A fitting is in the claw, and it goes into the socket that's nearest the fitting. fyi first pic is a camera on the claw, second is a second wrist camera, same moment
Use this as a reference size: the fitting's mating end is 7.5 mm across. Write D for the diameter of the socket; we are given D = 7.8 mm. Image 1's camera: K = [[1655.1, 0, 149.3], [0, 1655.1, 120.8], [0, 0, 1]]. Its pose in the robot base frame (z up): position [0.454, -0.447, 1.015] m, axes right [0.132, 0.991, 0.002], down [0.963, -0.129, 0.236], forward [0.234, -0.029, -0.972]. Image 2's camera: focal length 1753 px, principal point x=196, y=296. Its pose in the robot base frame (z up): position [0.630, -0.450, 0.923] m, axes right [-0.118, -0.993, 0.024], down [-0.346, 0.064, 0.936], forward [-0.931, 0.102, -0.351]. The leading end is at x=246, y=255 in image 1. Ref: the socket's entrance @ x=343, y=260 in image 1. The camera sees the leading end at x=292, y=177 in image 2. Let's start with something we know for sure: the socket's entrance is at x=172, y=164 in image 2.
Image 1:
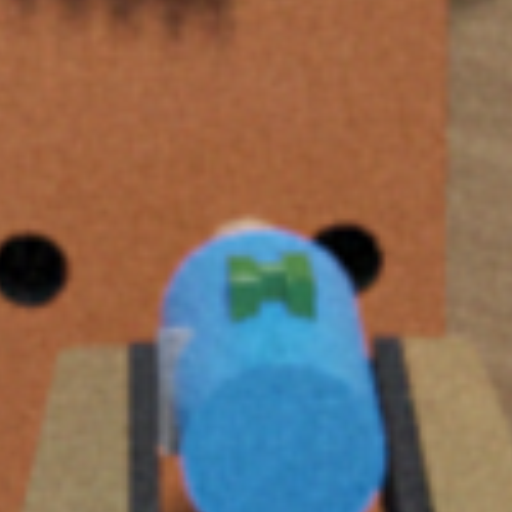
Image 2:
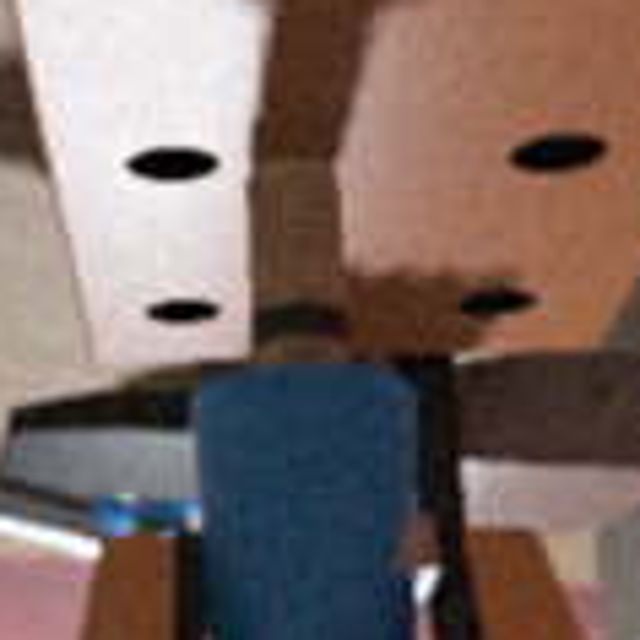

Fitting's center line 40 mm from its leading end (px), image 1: x=279, y=434
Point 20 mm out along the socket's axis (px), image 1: x=371, y=336
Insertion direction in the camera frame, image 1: [0.00, -0.24, 0.97]
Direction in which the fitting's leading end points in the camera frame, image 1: [0.00, -0.24, 0.97]
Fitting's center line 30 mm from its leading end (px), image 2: x=309, y=554
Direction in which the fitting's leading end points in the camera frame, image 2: [-0.02, -0.93, 0.36]
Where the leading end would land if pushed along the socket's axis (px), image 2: x=291, y=167
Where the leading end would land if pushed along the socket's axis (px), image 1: x=245, y=252
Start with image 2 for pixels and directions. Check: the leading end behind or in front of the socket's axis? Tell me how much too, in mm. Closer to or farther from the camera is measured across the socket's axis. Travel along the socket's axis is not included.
Behind, 1.3 mm
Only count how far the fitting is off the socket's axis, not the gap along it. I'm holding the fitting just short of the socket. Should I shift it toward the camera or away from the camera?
I should shift it toward the camera.
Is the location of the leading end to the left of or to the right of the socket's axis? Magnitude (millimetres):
Right, 9.3 mm
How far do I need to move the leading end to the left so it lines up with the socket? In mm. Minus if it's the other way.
9.3
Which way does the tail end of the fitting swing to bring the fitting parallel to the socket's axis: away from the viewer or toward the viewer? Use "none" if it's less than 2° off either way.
none
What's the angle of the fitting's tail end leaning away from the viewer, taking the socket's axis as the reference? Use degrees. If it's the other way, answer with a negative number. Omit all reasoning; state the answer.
0
